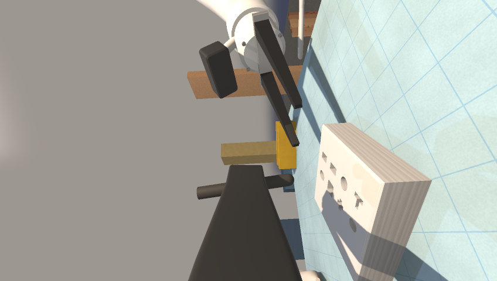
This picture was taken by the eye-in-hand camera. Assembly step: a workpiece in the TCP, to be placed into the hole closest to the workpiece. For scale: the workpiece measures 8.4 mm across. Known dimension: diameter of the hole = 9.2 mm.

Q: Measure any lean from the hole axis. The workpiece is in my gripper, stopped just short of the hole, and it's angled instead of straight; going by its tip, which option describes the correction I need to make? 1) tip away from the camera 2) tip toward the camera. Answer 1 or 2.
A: 1
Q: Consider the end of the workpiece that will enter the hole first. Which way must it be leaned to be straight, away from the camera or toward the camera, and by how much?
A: Away from the camera, 2.4°
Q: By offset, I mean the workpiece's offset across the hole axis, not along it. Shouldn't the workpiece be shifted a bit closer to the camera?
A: Yes
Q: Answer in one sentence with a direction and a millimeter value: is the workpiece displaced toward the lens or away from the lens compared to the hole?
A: It is displaced 3.6 mm away from the lens.
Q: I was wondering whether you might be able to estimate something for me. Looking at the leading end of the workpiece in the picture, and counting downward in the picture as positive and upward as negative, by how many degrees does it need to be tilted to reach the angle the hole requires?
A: +5.3°
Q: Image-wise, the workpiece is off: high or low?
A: High
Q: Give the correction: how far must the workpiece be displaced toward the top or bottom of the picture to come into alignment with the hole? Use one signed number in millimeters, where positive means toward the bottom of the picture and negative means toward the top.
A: +4.8 mm
